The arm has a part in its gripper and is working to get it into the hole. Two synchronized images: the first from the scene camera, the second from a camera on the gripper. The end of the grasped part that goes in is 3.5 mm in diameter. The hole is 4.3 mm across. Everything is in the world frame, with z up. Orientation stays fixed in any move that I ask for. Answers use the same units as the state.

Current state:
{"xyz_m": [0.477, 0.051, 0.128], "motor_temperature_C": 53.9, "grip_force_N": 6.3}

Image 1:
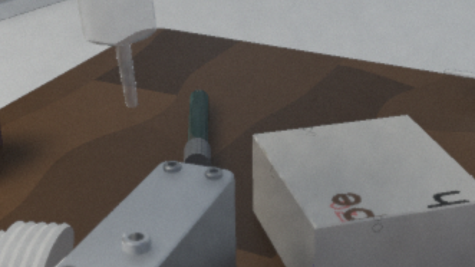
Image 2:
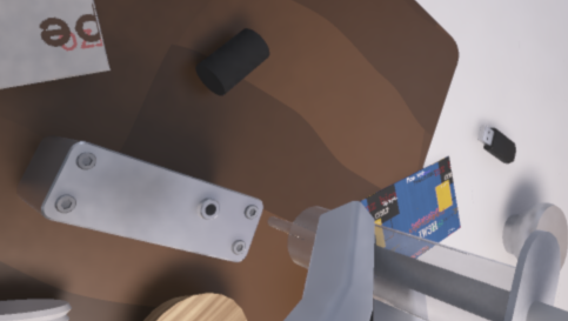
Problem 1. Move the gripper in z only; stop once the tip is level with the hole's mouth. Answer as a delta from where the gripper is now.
[0.000, 0.000, -0.038]
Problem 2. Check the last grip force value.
6.3 N
